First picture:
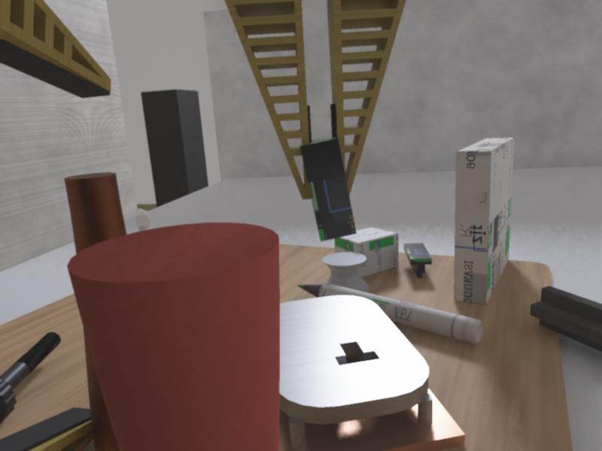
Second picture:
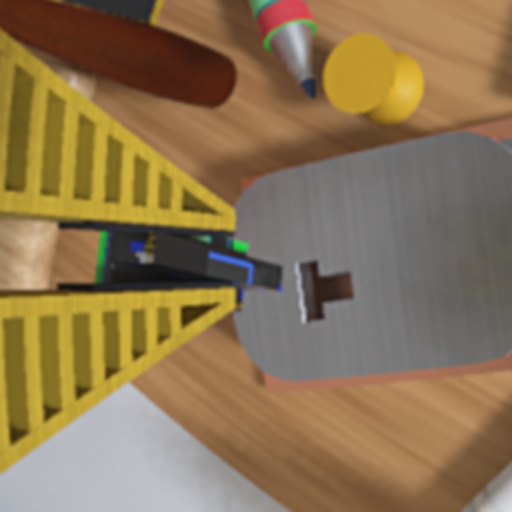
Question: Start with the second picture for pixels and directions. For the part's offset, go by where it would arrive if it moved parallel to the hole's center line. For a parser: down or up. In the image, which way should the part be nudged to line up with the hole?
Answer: down

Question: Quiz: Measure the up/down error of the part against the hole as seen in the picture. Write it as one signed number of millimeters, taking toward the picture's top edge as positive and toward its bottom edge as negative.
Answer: +3 mm

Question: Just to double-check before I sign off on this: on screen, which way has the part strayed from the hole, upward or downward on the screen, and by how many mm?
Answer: Upward, 3 mm

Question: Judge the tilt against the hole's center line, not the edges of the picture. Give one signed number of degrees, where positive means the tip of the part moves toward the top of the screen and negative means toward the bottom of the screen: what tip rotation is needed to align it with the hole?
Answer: 9

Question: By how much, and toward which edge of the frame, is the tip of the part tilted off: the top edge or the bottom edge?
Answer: 9° toward the bottom edge

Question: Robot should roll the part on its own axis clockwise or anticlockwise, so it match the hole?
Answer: anticlockwise

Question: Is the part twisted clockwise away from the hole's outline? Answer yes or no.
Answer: Yes

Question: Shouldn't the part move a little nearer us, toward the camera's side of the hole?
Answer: No

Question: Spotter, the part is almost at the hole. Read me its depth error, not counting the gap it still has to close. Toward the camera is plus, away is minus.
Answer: +10 mm
